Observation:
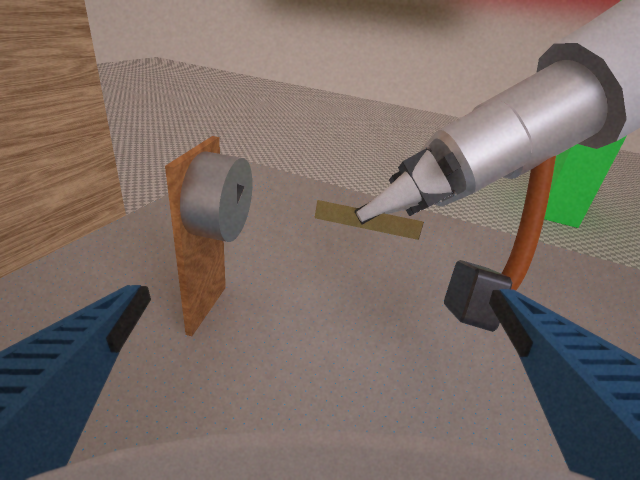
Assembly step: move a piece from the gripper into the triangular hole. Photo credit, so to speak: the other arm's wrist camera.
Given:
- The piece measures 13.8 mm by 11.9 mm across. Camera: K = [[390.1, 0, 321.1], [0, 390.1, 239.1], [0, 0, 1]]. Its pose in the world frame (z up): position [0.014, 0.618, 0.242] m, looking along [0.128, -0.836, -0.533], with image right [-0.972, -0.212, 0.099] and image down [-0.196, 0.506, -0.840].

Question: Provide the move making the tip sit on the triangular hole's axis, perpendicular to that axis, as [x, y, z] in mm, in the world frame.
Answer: [0.0, 1.7, 1.3]
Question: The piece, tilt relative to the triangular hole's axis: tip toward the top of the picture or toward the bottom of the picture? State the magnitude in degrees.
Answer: Up, 1°
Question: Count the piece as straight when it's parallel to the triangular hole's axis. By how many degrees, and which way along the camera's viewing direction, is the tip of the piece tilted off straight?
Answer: 2° toward the camera
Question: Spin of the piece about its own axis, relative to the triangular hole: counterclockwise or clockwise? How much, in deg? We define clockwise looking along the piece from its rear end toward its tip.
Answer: Clockwise, 7°
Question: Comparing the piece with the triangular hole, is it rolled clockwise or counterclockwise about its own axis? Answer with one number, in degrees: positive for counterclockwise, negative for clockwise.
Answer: -7
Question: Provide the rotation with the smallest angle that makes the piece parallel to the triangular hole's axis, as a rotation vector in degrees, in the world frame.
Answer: [0, 2, -2]
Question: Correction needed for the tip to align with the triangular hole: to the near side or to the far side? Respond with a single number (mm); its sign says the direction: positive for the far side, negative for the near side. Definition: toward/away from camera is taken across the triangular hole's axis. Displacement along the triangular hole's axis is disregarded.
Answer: -2.1
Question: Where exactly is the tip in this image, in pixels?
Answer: [316, 207]
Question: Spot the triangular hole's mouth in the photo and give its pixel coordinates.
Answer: [239, 191]
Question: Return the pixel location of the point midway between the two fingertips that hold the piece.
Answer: [357, 219]
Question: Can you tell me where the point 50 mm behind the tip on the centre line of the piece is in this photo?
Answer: [387, 221]
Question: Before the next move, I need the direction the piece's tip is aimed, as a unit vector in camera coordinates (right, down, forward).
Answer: [-0.97, -0.21, 0.09]
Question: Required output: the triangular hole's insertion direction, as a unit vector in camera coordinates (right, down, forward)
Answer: [-0.97, -0.20, 0.13]
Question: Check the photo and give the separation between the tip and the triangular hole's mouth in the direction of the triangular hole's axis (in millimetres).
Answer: 56.2 mm
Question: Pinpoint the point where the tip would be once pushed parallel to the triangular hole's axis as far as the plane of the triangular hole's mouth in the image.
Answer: [240, 192]
